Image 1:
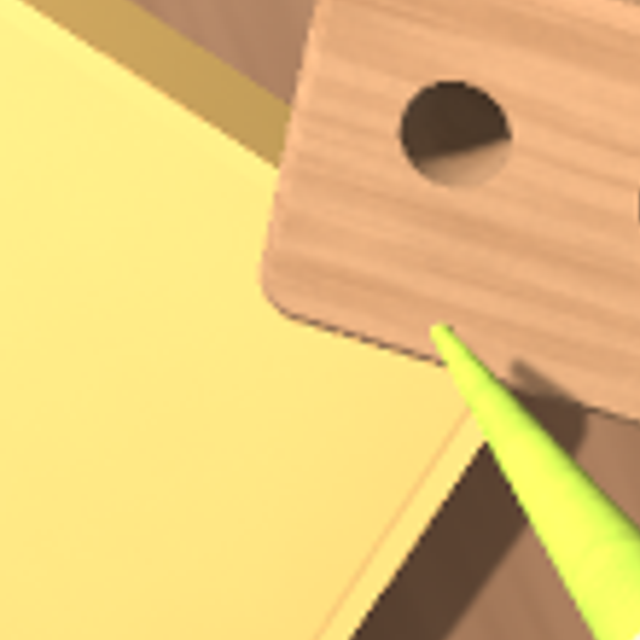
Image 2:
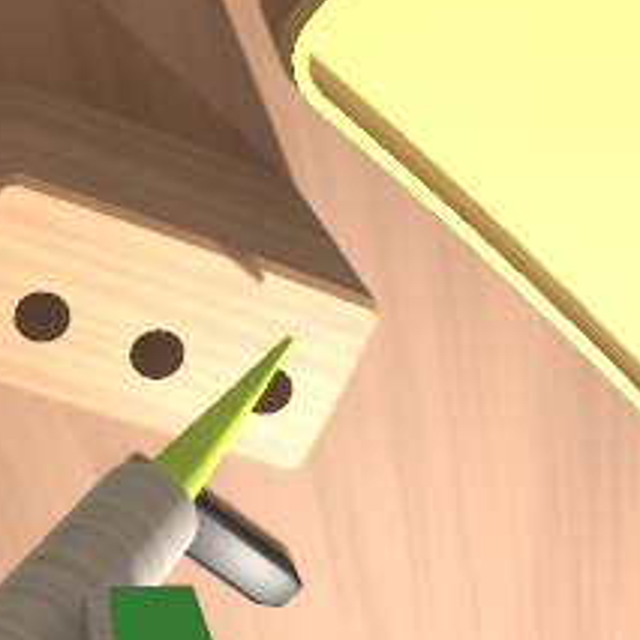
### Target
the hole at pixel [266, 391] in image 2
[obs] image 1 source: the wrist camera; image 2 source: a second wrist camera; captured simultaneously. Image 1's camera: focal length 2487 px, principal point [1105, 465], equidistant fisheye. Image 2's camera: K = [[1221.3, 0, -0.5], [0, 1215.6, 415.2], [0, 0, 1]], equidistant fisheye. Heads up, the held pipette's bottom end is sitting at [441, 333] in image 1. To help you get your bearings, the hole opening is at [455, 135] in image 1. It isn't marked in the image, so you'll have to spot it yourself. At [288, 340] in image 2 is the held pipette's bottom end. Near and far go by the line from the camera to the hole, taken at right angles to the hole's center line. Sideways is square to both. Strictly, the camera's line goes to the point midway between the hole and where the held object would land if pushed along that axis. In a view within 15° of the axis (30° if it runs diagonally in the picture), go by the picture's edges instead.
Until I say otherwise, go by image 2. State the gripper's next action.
Tilt the held pipette's tail end 26° right and 15° away from the camera, pivoting on its tip. Move the held pipette 5.9 mm left and 10.2 mm away from the camera. Then push it straight in.

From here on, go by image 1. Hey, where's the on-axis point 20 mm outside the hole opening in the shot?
[380, 252]

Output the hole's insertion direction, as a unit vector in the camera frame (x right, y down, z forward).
[0.00, -0.48, 0.88]

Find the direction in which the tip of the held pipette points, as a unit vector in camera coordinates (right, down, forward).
[-0.50, -0.42, 0.76]

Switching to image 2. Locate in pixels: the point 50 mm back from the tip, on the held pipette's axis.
[145, 512]

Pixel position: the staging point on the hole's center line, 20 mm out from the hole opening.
[294, 460]

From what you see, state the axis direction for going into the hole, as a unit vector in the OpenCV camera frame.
[0.00, -0.48, 0.88]

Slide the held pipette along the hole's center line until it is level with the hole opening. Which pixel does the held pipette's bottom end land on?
[278, 319]

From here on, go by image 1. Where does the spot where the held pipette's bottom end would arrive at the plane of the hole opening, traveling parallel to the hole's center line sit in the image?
[465, 288]

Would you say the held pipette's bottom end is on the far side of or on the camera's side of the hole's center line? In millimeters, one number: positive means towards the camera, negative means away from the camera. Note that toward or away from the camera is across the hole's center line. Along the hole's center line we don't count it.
-10.0

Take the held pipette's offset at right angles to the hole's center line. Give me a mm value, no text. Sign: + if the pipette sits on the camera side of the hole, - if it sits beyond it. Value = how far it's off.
-10.0
